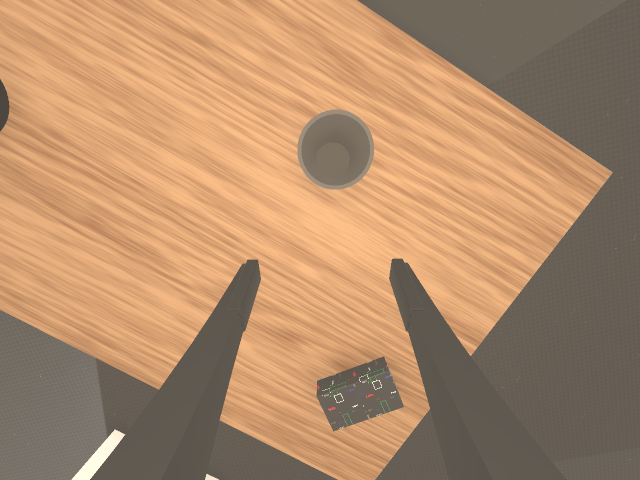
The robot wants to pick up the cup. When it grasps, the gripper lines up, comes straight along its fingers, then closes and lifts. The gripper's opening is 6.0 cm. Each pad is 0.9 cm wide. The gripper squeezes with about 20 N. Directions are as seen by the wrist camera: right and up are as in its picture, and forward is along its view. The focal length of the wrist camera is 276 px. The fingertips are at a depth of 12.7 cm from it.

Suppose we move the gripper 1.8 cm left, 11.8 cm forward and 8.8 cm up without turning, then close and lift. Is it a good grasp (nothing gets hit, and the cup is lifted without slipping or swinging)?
Yes

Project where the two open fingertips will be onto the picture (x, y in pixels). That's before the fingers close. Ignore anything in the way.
(268, 155) and (336, 155)
